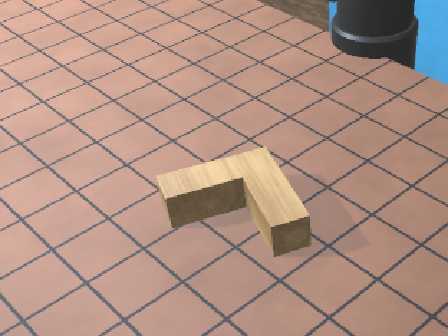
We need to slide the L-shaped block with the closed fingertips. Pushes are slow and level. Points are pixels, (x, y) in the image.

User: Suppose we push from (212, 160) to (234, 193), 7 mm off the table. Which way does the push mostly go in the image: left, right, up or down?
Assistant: down

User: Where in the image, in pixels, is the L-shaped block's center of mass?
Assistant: (242, 196)

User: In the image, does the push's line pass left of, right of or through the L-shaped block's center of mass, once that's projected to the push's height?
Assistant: Through it

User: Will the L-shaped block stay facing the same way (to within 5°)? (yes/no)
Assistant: yes
